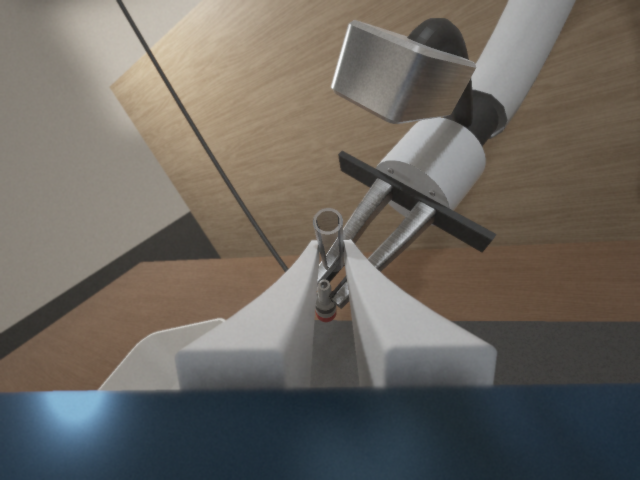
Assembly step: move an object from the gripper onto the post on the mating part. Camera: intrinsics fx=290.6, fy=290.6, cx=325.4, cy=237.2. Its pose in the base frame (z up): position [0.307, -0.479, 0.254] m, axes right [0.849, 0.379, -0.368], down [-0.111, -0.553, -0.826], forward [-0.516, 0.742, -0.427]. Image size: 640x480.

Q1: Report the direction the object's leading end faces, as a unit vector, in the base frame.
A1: [-0.45, 0.46, -0.76]

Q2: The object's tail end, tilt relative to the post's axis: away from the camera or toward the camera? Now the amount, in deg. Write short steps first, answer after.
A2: Leading end at [333, 261]
30 mm back along its center line: [330, 240]
If it were straight, that would be at [332, 232]
The difference has a component of 7.3 px toward the camera
At about 1.72 px/mm, that's 7.3 / 1.72 = 4.2 mm
Its tail end leans asin(4.2 / 30) = 8° that way, so its leading end points away from the camera
=> toward, 8 degrees

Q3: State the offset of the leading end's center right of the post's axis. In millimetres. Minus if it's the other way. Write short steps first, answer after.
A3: Leading end at [333, 261], post at [324, 284]
Gap along the axis ≈ 22.1 mm
Pushed straight on, it lands at [333, 278]
Its miss has a component of 9.9 px right
Scale that way ≈ 1.58 px/mm
Offset = 9.9 / 1.58 = 6.3 mm
=> 6.3

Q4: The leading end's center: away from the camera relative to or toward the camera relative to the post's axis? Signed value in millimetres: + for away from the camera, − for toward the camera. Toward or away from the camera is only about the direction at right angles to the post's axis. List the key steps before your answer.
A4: Leading end at [333, 261], post at [324, 284]
Gap along the axis ≈ 22.1 mm
Pushed straight on, it lands at [333, 278]
Its miss has a component of 5.8 px away from the camera
Scale that way ≈ 1.45 px/mm
Offset = 5.8 / 1.45 = 4.0 mm
=> 4.0

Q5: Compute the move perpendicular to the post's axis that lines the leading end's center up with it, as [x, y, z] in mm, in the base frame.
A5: [-4.5, -6.0, 0.2]

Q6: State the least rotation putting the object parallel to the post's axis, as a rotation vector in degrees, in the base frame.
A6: [-8, -1, 4]

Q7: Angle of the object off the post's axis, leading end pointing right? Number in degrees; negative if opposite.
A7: 3

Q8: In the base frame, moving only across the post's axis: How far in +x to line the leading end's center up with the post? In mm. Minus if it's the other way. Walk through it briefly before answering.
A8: Move right ≈ -6.3 mm, along [0.85, 0.40, -0.33]
Move away from the camera ≈ -4.0 mm, along [-0.22, 0.85, 0.47]
x: -6.3 × 0.85 + -4.0 × -0.22 = -4.5 mm
=> -4.5
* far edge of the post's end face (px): [323, 279]
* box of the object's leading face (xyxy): [322, 251, 344, 272]
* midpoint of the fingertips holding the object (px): [331, 249]
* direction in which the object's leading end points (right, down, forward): [0.07, 0.42, 0.90]
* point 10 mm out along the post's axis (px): [323, 278]
